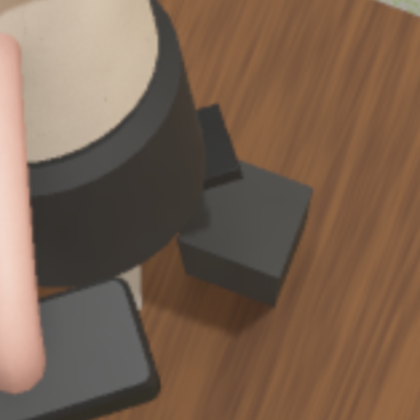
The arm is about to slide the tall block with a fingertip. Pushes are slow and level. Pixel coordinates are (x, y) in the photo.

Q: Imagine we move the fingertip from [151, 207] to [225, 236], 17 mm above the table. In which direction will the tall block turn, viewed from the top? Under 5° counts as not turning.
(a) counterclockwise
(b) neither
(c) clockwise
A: b
